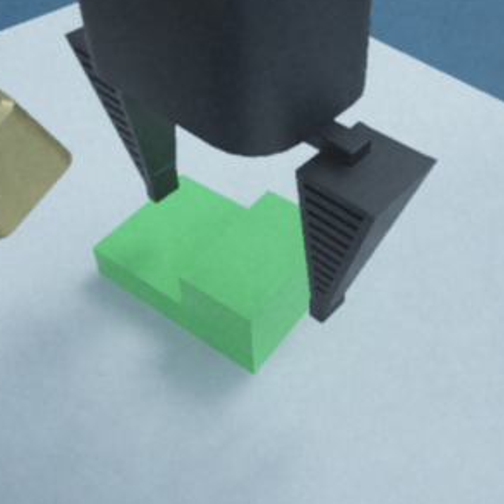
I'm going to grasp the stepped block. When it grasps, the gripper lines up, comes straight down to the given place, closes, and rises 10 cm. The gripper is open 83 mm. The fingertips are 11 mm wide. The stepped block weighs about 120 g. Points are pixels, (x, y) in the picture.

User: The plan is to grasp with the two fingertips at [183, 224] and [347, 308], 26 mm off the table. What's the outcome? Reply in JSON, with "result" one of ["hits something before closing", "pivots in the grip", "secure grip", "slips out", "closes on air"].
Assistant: {"result": "secure grip"}
